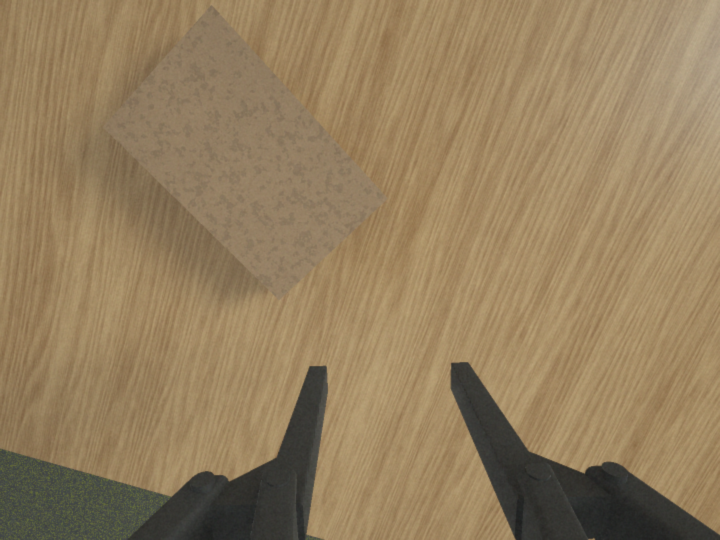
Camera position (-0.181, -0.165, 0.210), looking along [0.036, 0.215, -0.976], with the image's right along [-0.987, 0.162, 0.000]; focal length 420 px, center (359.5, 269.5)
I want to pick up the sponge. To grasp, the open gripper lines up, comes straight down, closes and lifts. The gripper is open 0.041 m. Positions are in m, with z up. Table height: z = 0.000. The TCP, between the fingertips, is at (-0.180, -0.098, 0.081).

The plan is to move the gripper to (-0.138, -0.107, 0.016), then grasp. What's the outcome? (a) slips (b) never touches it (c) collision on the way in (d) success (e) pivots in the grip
b

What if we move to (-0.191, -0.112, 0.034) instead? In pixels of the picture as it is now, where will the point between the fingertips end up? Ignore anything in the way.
(402, 295)

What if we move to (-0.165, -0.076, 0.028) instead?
(358, 371)

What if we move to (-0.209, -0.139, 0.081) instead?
(464, 243)

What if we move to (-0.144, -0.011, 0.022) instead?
(338, 488)
